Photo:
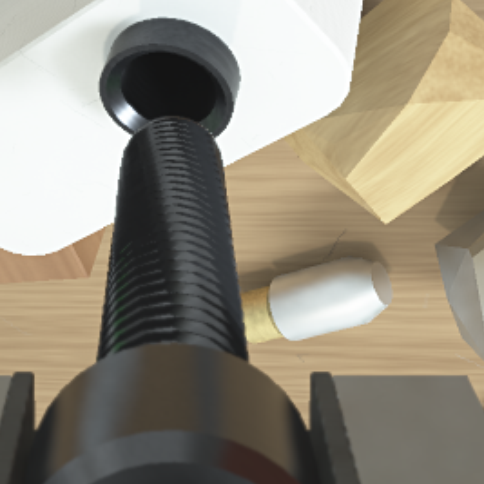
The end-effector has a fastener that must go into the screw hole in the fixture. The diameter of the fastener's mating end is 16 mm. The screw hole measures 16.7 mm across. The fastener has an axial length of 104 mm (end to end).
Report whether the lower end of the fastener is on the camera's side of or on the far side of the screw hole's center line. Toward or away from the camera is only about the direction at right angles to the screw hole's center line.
camera's side
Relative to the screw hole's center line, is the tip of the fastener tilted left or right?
left
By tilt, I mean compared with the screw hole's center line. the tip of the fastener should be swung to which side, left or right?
right
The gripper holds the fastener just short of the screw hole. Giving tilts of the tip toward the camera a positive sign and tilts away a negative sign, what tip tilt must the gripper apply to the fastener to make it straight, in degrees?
+29°
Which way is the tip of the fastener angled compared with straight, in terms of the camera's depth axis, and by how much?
Away from the camera, 29°
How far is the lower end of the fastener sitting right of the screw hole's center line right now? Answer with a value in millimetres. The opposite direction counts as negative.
4.1
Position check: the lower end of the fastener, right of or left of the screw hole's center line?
right
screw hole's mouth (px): (165, 98)
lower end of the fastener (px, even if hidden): (172, 162)
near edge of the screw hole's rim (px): (176, 62)
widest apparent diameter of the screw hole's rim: 99 px
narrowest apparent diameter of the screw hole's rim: 72 px
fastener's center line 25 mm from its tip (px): (172, 219)
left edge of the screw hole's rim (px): (118, 83)
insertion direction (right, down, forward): [0.20, -0.65, 0.73]
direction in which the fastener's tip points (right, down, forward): [0.00, -0.26, 0.97]
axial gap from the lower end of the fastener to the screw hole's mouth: 18.7 mm
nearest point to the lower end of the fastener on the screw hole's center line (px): (141, 175)
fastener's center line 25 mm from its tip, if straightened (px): (136, 285)
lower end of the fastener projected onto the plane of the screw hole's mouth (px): (195, 85)
